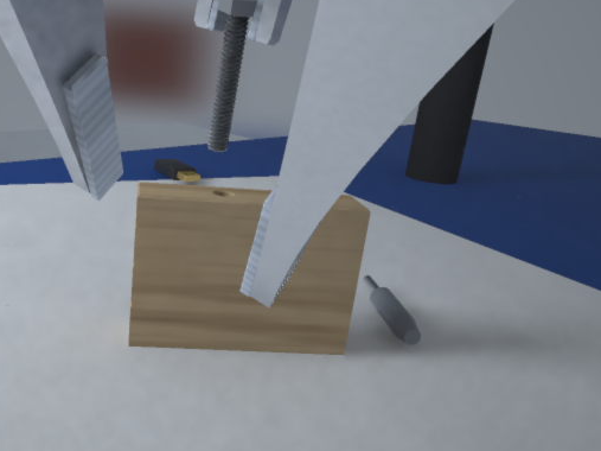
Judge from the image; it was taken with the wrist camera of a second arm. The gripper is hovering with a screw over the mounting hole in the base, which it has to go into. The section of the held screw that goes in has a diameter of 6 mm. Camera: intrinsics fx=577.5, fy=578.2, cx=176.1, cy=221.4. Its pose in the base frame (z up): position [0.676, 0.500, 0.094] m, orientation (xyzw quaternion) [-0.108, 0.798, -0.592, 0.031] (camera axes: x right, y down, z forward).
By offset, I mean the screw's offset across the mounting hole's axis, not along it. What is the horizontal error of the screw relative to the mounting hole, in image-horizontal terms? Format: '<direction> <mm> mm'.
left 3.2 mm
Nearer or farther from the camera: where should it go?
farther
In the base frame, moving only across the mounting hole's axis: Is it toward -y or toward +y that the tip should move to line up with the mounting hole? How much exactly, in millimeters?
-y, 8.4 mm
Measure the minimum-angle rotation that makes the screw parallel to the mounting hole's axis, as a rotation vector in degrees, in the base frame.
[16, 5, 0]
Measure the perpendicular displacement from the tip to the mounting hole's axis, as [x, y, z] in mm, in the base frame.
[-2.3, -8.4, 0.0]
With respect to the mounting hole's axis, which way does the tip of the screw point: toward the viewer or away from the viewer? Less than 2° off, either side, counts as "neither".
Away
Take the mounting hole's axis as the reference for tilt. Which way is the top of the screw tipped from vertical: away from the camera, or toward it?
toward
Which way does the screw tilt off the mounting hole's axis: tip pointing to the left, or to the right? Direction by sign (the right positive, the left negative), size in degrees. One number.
-3
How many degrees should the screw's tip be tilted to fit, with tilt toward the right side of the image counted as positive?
3°
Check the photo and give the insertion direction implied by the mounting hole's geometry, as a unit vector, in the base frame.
[0.00, 0.00, -1.00]
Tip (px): (217, 147)
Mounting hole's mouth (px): (223, 193)
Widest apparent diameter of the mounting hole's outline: 20 px
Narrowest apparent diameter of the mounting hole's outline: 5 px
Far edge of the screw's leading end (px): (218, 143)
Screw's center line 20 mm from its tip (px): (227, 81)
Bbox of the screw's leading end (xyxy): [207, 143, 227, 152]
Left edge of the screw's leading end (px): (207, 146)
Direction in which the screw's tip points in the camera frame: [-0.10, 0.82, 0.56]
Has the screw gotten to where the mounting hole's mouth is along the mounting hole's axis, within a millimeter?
No
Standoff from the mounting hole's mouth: 15.5 mm
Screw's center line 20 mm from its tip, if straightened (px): (224, 77)
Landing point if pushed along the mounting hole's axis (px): (212, 198)
